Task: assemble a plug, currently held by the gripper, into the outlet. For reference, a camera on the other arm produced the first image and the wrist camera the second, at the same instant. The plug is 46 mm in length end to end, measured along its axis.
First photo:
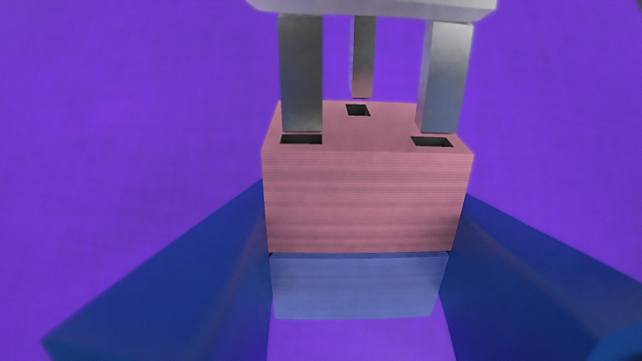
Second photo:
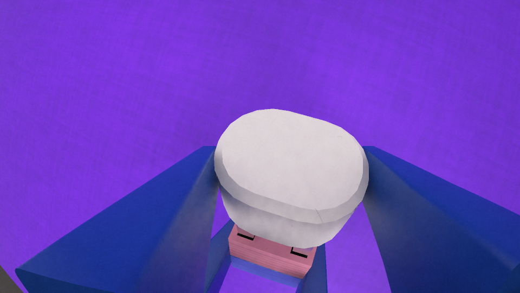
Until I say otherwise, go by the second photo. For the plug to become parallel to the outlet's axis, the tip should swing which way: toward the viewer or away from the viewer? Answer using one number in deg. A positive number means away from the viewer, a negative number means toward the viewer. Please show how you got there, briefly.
Tip at [281, 218]
30 mm back along its center line: [288, 183]
If it were straight, that would be at [292, 176]
The difference has a component of 7.8 px toward the viewer
At about 2.66 px/mm, that's 7.8 / 2.66 = 2.9 mm
Its rear end leans asin(2.9 / 30) = 6° that way, so its tip points away from the viewer
Final answer: -6

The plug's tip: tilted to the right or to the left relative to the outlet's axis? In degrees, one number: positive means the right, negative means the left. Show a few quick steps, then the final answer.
Tip at [281, 218]
30 mm back along its center line: [288, 183]
If it were straight, that would be at [292, 176]
The difference has a component of 2.2 px to the left
At about 3.23 px/mm, that's 2.2 / 3.23 = 0.7 mm
Its rear end leans asin(0.7 / 30) = 1° that way, so its tip points to the right
Final answer: 1
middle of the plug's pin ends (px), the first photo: [363, 106]
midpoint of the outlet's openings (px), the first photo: [361, 121]
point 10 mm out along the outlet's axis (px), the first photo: [364, 69]
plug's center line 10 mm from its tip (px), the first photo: [366, 54]
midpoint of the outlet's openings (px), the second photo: [280, 221]
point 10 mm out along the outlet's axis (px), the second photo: [283, 210]
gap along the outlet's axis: 2.9 mm
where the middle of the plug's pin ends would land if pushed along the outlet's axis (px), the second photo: [281, 221]
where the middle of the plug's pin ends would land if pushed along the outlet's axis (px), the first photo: [362, 121]
